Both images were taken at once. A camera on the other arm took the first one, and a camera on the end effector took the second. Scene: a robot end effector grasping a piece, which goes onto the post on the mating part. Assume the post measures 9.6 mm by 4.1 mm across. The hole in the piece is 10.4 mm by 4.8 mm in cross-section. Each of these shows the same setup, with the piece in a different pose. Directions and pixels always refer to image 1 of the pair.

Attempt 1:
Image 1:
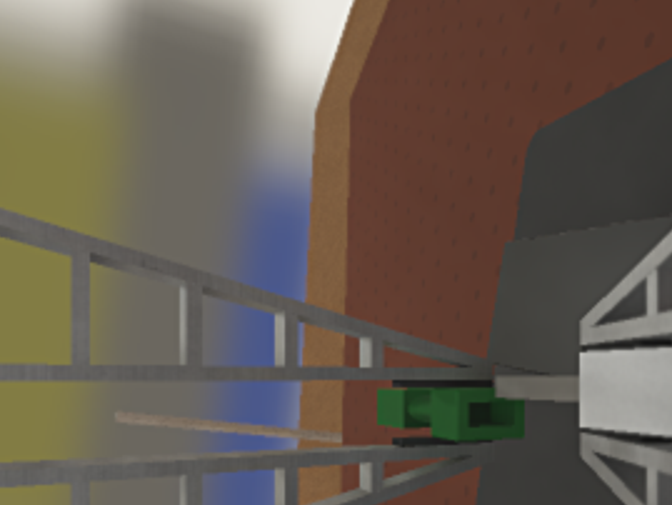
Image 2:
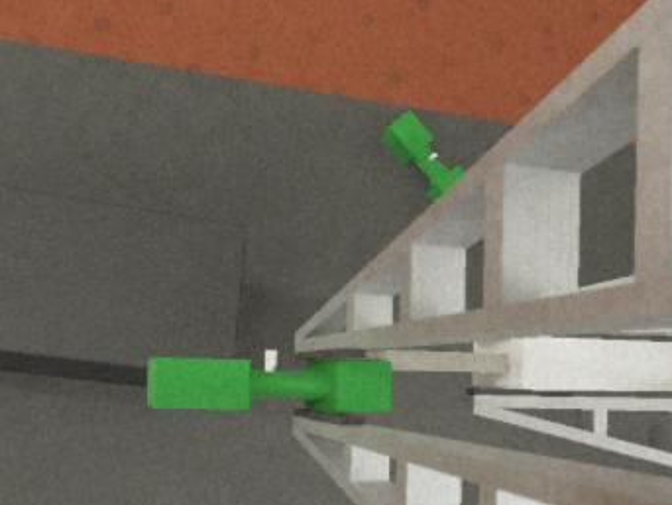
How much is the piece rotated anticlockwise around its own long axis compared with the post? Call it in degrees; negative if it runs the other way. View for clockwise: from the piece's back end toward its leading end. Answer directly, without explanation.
0
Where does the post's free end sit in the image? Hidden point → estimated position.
[514, 386]

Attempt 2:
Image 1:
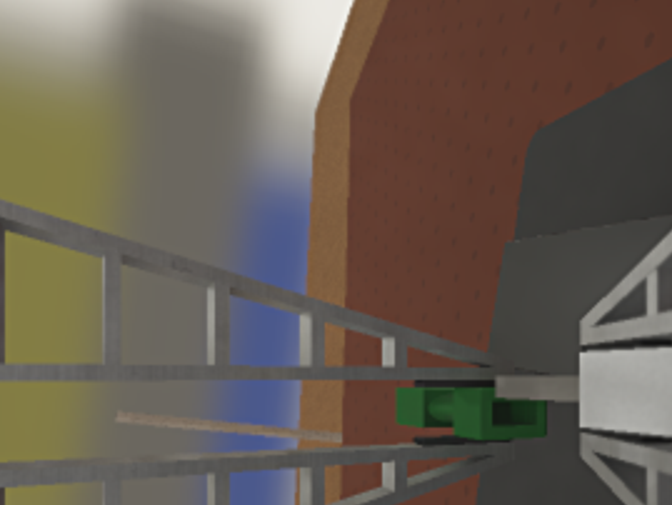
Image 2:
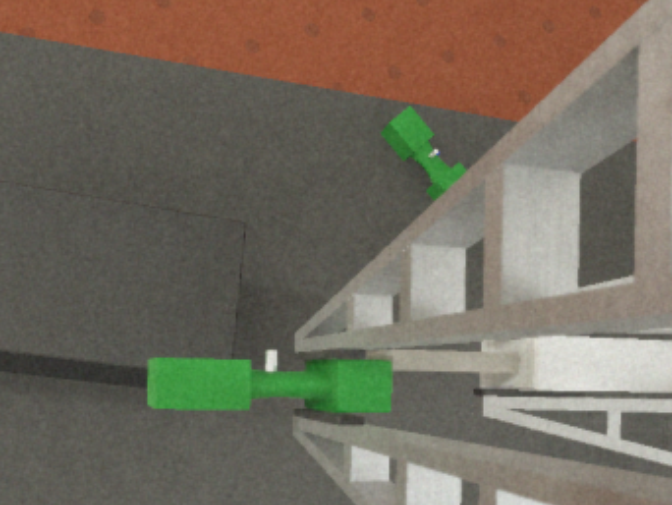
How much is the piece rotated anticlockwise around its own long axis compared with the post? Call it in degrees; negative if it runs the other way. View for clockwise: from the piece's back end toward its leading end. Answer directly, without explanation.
0
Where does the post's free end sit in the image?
[514, 386]

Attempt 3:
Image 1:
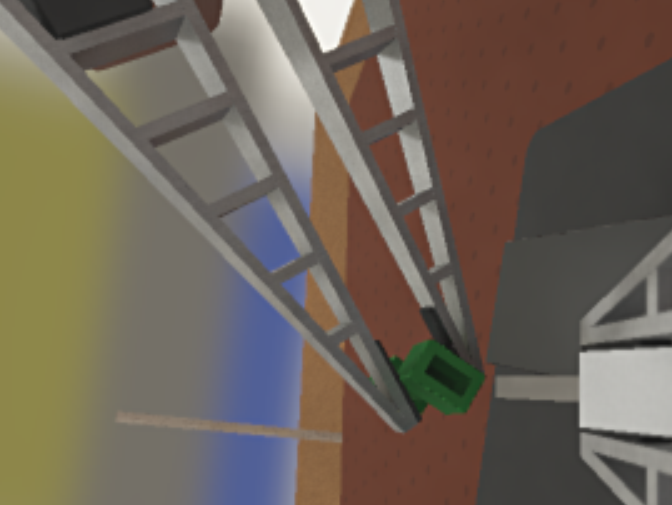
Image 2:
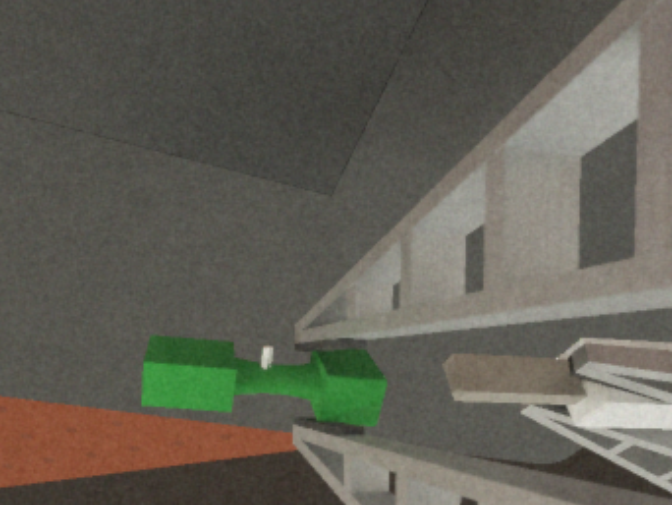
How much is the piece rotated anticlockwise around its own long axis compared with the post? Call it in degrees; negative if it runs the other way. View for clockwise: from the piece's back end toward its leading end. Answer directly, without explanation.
+33
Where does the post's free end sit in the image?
[514, 386]
